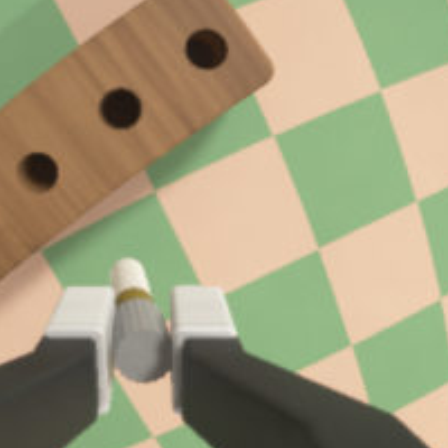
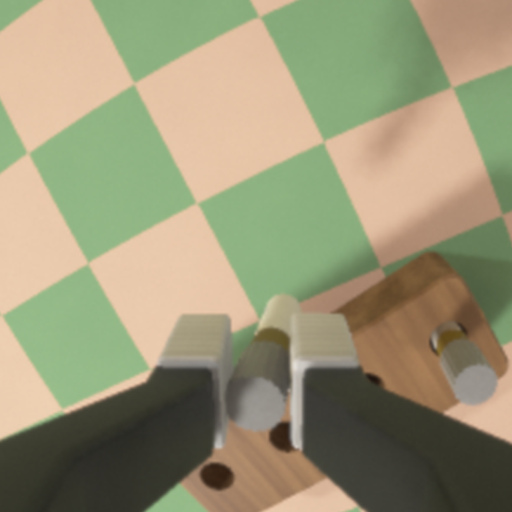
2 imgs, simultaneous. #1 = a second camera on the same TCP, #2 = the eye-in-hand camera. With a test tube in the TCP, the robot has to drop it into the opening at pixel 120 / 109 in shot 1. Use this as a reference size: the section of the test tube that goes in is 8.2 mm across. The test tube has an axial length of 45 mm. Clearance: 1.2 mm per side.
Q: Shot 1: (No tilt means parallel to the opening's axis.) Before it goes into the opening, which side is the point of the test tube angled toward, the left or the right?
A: It's angled toward the left.
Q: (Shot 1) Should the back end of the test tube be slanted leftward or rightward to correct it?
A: It should be slanted leftward.
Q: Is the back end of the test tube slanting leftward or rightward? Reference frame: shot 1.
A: It slants rightward.
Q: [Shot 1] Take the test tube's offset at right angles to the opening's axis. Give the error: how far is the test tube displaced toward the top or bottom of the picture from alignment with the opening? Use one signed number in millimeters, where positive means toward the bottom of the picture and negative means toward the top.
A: +40.0 mm
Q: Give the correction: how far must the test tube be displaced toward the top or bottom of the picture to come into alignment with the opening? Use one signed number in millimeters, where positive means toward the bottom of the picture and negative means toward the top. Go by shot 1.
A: -40.0 mm
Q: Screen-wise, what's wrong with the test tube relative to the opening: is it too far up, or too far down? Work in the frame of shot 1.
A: It's too far down on the screen.
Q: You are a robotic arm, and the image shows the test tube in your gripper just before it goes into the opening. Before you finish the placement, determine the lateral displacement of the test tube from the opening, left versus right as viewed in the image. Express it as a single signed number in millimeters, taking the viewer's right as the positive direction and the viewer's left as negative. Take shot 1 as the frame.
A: +1.0 mm
